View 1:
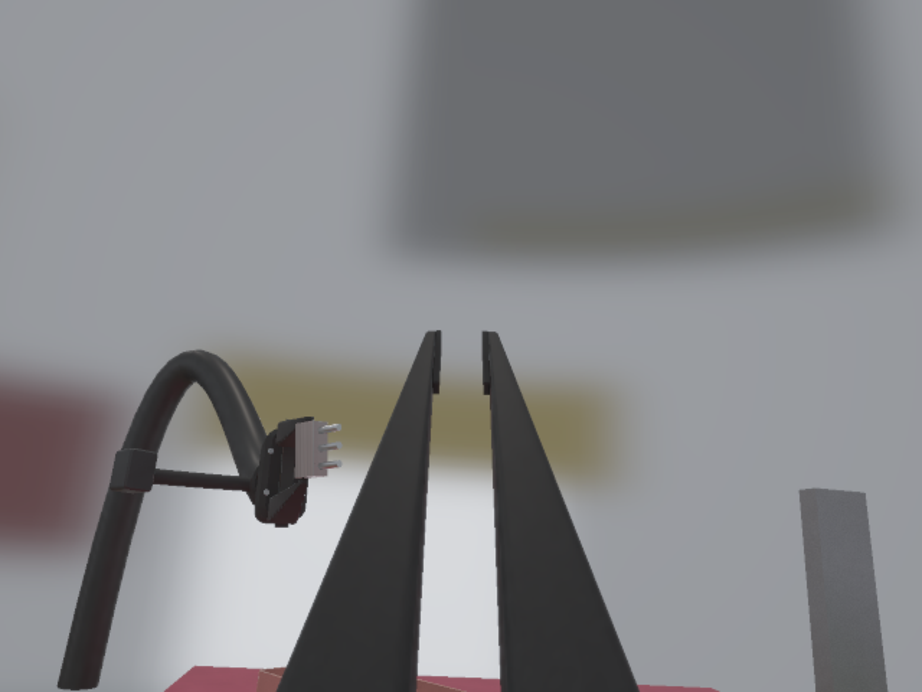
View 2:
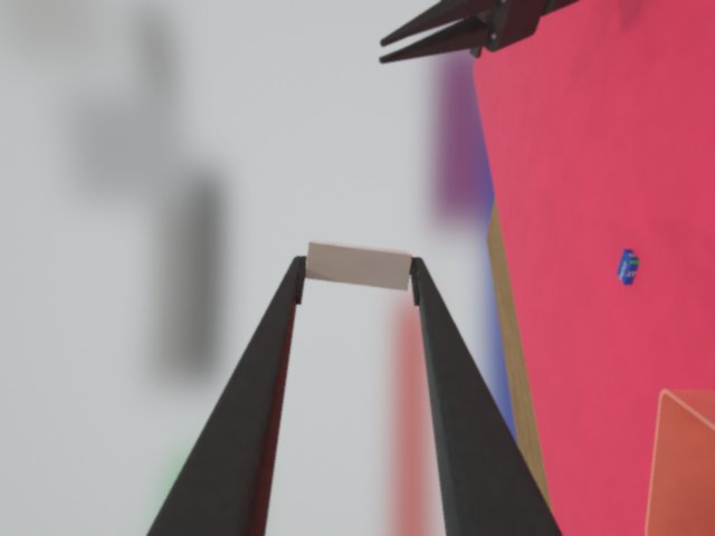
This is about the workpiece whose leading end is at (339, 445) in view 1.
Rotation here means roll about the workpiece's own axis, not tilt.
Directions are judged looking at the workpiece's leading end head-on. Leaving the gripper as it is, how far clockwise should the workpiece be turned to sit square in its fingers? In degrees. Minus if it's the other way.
7
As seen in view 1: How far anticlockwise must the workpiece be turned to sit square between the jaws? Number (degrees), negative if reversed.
-7
